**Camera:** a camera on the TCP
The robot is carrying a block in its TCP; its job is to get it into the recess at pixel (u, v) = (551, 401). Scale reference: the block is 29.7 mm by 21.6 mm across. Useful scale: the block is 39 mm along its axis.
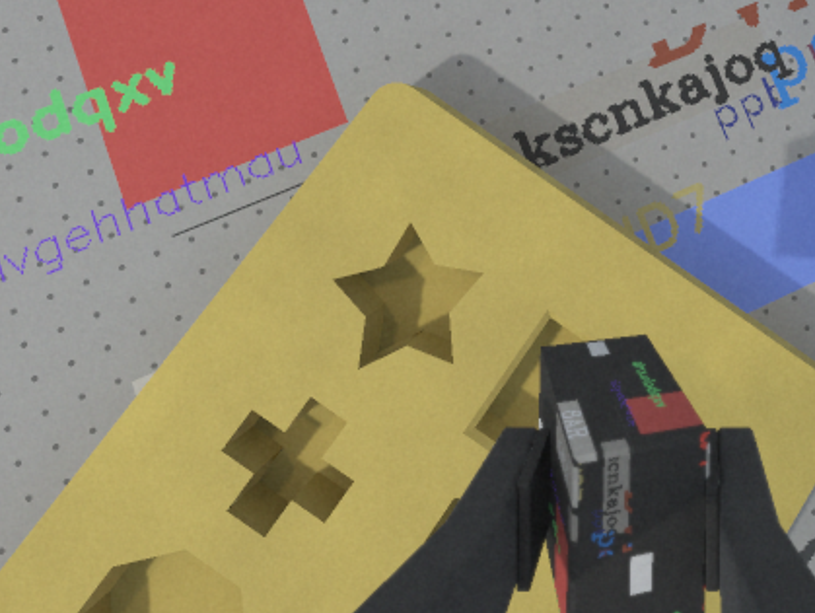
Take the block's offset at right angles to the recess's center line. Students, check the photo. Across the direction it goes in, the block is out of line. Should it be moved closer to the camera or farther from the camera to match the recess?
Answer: Farther

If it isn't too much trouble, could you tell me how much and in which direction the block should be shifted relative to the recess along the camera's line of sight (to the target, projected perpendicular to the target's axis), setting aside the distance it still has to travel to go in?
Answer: 19 mm away from the camera

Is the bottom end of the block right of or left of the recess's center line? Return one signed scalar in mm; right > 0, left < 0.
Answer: 10

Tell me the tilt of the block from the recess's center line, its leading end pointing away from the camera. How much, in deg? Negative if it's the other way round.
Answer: -7

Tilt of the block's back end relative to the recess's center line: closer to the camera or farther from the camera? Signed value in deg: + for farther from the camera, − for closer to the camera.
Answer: 7

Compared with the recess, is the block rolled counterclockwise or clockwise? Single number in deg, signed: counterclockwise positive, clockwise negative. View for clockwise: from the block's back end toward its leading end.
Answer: 35

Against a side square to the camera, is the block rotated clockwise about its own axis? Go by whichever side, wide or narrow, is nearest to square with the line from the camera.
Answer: yes

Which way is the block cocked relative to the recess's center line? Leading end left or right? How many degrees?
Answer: 15 degrees left

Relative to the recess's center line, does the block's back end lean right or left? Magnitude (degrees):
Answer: 15 degrees right

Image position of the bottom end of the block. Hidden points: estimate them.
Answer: (591,411)

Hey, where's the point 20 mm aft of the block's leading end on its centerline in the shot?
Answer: (614,469)

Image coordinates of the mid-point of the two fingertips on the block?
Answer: (627,473)

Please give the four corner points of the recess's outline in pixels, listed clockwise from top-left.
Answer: (549,319), (627,373), (553,486), (473,430)

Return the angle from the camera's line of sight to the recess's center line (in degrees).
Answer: 19

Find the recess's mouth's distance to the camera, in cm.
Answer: 22.8 cm

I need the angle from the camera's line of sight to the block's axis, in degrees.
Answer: 30

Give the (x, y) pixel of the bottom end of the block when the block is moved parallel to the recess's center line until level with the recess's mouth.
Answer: (599,336)

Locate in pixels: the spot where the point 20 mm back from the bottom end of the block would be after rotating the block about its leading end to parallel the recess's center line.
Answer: (587,452)
